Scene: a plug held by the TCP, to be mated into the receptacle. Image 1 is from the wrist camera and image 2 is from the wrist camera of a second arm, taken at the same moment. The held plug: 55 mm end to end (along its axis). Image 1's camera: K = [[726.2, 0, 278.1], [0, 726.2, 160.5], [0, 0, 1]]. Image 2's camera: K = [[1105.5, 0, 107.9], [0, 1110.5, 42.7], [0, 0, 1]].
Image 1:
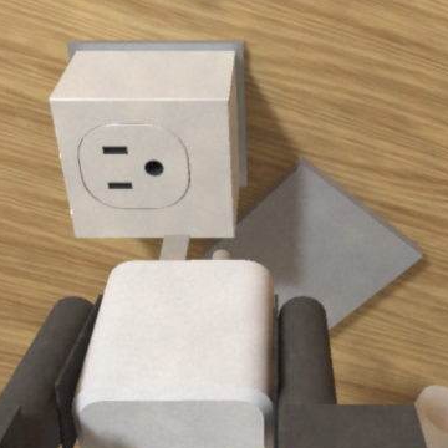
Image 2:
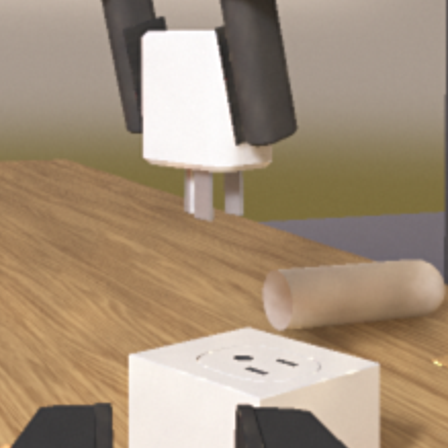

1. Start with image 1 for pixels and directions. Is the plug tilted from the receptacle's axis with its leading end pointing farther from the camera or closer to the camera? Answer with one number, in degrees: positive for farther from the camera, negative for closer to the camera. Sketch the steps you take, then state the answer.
Leading end at (199, 256)
50 mm back along its center line: (177, 414)
If it were straight, that would be at (175, 417)
The difference has a component of 3.2 px closer to the camera
At about 3.32 px/mm, that's 3.2 / 3.32 = 1.0 mm
Its rear end leans asin(1.0 / 50) = 1° that way, so its leading end points farther from the camera
Final answer: 1
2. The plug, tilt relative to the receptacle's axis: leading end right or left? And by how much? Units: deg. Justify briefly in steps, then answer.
Leading end at (199, 256)
50 mm back along its center line: (177, 414)
If it were straight, that would be at (175, 417)
The difference has a component of 0.4 px right
At about 5.02 px/mm, that's 0.4 / 5.02 = 0.1 mm
Its rear end leans asin(0.1 / 50) = 0° that way
Final answer: 0°
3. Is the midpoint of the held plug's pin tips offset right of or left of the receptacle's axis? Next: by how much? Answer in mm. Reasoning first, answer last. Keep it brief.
Leading end at (199, 256), receptacle at (134, 168)
Gap along the axis ≈ 38.9 mm
Pushed straight in, it lands at (210, 173)
Its miss has a component of 75.5 px right
Scale that way ≈ 3.34 px/mm
Offset = 75.5 / 3.34 = 22.6 mm
Final answer: 22.6 mm right
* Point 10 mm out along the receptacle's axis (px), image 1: (128, 186)
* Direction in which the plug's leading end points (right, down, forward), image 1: [-0.01, -0.52, 0.85]
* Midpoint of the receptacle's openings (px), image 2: (258, 362)
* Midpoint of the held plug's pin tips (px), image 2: (207, 215)
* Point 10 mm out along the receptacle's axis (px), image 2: (258, 327)
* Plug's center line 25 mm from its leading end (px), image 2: (206, 132)
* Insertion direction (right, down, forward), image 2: [-0.01, 1.00, 0.00]
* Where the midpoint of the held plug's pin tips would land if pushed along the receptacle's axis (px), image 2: (206, 344)
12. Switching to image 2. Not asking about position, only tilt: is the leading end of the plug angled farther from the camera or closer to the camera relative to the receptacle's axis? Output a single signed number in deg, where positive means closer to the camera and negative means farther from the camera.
-1
